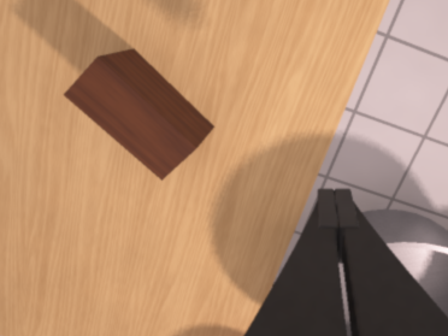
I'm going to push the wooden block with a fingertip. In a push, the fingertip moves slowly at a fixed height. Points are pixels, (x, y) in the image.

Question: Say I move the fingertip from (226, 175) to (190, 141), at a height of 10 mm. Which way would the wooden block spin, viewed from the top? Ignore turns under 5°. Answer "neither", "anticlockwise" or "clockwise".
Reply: neither
